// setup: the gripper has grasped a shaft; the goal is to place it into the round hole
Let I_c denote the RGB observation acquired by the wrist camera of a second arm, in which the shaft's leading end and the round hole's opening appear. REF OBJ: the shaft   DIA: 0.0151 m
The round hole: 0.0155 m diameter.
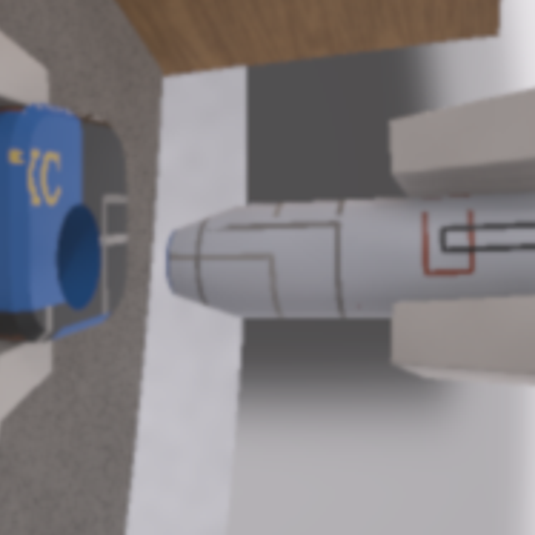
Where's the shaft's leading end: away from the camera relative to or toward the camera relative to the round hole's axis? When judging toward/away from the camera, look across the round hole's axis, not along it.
away

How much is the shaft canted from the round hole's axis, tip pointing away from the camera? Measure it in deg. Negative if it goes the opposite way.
+2
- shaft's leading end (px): (177,262)
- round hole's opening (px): (80,256)
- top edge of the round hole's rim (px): (81,203)
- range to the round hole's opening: 11.1 cm
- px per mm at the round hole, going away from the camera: 2.9
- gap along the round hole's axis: 14.1 mm
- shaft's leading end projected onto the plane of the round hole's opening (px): (86,260)
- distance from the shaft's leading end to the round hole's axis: 2.2 mm
